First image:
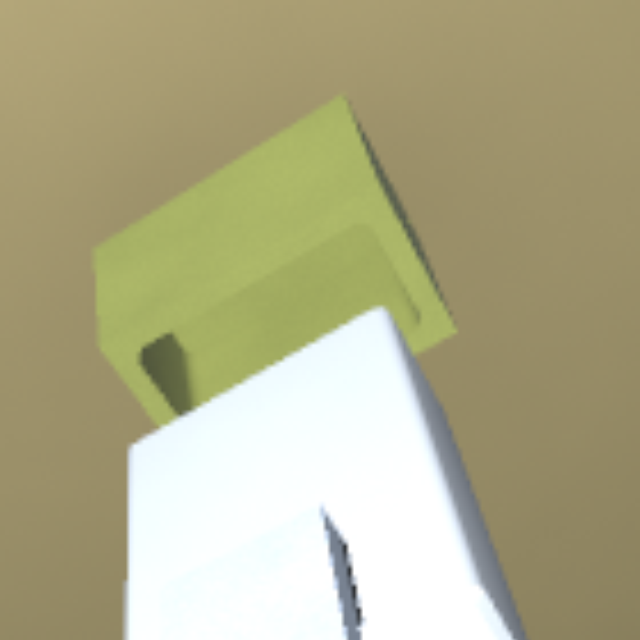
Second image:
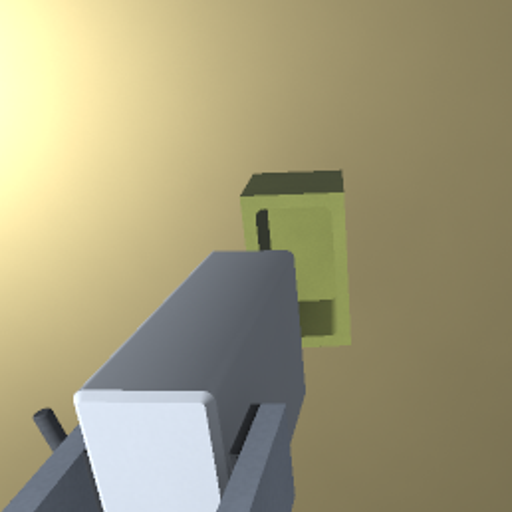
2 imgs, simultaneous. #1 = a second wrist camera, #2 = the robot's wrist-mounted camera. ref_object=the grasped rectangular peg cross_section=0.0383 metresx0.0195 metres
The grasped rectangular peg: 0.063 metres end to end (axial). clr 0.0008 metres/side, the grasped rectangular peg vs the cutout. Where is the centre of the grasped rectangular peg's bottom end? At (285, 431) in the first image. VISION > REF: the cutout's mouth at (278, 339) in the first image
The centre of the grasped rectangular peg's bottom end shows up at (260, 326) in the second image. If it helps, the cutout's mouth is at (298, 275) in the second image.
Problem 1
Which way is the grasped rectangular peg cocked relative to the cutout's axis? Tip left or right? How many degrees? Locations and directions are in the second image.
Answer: right, 6.5 degrees
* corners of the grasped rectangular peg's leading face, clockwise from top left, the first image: (135, 447), (379, 310), (437, 415), (201, 539)
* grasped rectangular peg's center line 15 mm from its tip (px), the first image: (295, 490)
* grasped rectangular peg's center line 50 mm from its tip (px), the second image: (192, 454)
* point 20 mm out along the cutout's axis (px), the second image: (295, 302)
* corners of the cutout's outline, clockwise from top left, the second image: (254, 209), (331, 206), (338, 335), (269, 338)
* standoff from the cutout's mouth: 34.0 mm
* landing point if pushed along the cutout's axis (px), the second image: (273, 276)
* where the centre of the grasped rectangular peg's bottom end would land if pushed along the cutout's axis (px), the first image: (256, 303)
